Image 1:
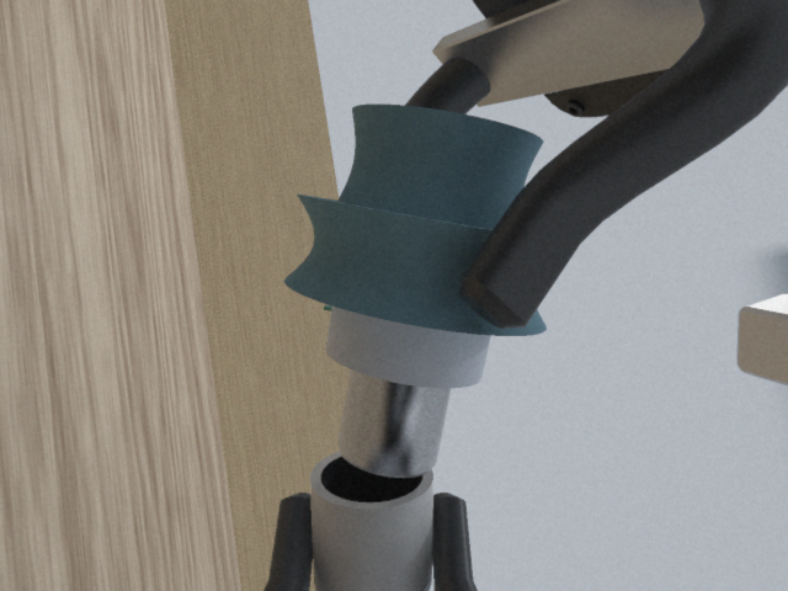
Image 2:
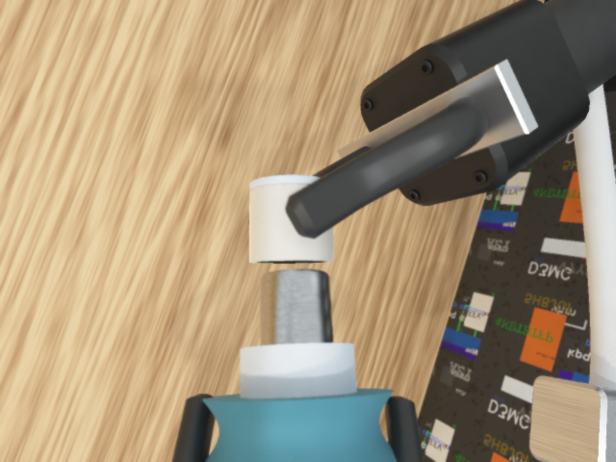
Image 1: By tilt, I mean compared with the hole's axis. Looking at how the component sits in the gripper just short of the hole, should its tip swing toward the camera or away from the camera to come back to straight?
Its tip should swing 2.8° away from the camera.
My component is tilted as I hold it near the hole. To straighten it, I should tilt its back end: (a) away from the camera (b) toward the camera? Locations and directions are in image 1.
b
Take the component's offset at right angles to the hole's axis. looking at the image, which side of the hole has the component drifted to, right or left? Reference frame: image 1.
right
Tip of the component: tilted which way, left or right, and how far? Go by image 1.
10.3° to the left
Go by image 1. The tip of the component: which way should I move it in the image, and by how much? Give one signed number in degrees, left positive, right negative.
-10.3°
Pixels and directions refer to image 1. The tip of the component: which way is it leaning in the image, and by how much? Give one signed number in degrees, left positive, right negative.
10.3°
